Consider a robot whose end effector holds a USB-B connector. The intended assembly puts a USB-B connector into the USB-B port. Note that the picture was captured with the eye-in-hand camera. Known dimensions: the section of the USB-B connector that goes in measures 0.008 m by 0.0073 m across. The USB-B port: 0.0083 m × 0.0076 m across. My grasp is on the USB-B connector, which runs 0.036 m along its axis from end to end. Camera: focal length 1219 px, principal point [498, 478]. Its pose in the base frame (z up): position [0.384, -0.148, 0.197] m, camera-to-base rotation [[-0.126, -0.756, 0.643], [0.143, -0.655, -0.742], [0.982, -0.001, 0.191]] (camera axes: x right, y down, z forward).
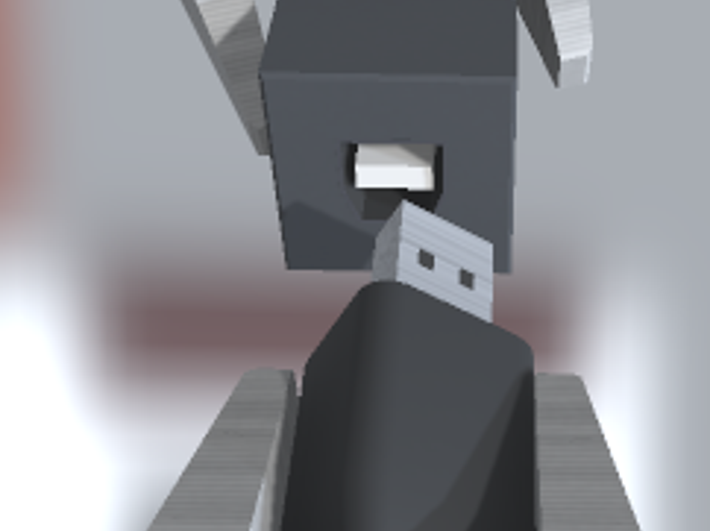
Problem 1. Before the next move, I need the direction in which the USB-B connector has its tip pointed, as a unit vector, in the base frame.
[0.99, 0.04, 0.13]

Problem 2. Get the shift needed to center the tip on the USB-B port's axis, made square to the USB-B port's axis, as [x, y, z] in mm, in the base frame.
[0.4, -0.3, -3.0]

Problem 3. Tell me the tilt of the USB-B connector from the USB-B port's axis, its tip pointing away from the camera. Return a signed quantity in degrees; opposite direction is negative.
-2.4

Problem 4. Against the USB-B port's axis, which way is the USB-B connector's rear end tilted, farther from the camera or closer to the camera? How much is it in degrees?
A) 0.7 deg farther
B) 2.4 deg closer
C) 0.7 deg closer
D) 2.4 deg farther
D

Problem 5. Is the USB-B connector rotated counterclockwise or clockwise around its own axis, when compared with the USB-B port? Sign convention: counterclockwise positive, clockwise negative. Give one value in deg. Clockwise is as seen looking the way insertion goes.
-31.6

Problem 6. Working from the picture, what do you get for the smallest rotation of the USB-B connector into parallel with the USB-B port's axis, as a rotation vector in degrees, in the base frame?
[0, 0, -2]

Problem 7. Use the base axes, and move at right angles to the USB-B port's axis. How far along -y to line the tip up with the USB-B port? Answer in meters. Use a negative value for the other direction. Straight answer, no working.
0.0003

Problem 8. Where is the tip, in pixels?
[425, 250]

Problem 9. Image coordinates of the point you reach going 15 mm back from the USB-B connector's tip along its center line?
[416, 389]

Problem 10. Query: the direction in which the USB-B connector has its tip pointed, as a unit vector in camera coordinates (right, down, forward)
[0.01, -0.78, 0.63]

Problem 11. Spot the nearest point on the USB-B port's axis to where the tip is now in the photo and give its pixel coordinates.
[386, 249]

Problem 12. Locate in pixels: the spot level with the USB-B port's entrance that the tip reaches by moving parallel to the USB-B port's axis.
[430, 184]
